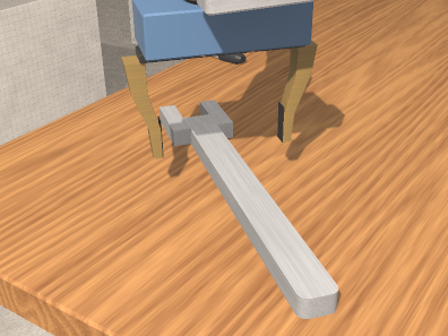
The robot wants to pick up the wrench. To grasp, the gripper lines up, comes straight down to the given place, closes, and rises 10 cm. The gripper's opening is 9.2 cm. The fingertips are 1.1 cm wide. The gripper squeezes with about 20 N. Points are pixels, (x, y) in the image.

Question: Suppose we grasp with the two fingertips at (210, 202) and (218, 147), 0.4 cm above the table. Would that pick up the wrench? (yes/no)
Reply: no
